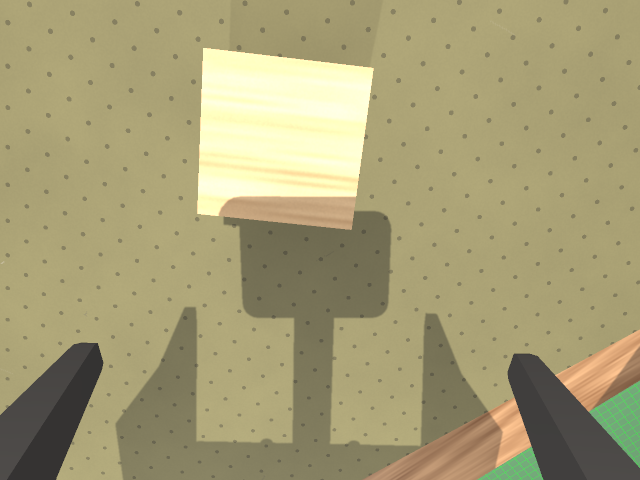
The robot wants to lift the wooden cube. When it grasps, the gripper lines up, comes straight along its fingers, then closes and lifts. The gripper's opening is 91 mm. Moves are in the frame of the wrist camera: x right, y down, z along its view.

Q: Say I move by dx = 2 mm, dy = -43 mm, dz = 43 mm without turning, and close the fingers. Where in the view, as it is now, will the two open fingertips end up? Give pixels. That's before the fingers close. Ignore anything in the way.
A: (170, 181) and (462, 191)

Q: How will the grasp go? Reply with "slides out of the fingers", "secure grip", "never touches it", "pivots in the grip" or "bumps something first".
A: secure grip

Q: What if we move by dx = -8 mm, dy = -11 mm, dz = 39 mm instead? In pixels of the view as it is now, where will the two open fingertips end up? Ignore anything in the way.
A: (132, 285) and (432, 293)

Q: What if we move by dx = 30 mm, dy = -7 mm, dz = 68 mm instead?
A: (270, 290) and (520, 297)

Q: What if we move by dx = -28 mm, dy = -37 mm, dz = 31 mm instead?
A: (52, 197) and (371, 207)
